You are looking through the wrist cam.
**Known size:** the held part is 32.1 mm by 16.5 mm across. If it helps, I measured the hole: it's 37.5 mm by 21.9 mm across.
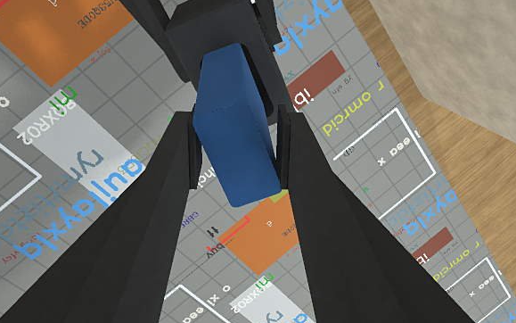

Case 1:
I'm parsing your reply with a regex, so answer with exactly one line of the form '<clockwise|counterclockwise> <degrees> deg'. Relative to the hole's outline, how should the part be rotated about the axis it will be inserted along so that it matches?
counterclockwise 3.2 deg
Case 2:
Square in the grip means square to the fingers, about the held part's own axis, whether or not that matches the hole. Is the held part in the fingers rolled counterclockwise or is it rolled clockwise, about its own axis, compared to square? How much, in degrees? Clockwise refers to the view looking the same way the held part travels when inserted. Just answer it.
21.1° counterclockwise
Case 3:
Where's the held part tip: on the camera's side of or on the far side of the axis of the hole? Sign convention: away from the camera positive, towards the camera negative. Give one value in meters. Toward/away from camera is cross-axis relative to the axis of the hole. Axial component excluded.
-0.0036
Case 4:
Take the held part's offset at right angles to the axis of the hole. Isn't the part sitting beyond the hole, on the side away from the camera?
No
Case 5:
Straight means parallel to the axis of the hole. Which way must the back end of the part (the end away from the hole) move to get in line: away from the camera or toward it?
Away from the camera
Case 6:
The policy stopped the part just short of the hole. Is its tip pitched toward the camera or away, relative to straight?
Its tip is pitched away from the camera.
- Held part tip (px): (234, 82)
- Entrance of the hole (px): (238, 88)
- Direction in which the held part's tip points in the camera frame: [-0.06, -0.40, 0.92]
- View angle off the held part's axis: 19.8°
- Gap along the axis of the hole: 0.0024 m
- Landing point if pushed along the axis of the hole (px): (234, 80)
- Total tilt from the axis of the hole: 2.1°
